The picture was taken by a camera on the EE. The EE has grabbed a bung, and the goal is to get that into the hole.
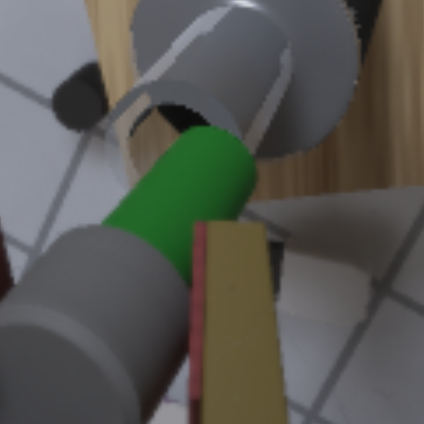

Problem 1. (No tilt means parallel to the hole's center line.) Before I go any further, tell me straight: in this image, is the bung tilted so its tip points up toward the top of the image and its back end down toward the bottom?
Yes

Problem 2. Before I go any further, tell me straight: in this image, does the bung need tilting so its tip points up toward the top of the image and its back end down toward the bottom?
No

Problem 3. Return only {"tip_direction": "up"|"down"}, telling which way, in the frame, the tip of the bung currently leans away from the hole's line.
{"tip_direction": "up"}

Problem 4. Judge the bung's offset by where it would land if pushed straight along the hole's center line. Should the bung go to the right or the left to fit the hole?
It should go to the left.

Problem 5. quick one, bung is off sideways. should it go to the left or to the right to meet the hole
to the left

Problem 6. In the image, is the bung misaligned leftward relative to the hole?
No

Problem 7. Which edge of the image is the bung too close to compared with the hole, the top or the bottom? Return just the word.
top

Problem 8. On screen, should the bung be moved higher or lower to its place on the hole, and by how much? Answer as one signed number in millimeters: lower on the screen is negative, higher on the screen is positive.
-4 mm

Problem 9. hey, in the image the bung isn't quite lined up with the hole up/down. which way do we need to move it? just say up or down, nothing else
down

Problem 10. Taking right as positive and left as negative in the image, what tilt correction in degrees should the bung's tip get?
-8.0°

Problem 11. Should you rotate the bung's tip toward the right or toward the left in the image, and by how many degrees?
Toward the left, 8.0°

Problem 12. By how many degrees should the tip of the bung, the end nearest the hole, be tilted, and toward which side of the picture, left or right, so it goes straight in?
8.0° to the left
